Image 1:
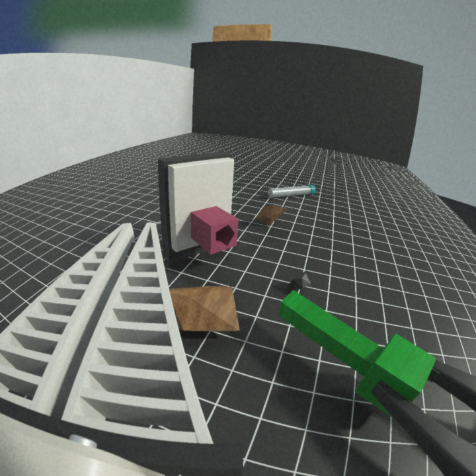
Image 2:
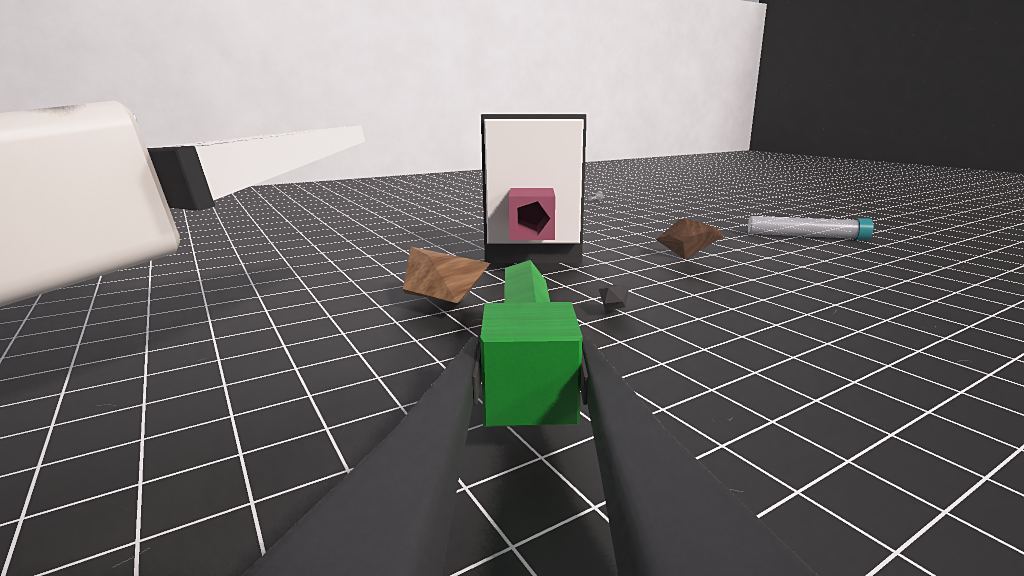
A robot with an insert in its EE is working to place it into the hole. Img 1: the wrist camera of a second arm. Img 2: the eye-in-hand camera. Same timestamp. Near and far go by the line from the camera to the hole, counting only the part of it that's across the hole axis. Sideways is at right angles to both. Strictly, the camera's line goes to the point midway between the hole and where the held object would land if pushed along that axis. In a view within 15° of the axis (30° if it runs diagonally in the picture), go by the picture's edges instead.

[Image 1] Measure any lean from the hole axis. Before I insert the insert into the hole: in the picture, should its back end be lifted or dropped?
Dropped
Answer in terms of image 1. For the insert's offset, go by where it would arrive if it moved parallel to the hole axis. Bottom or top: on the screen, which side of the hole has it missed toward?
bottom
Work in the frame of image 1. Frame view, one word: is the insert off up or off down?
down
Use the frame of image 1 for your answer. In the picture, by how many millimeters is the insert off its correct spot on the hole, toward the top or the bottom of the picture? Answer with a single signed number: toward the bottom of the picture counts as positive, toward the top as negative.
+12.1 mm
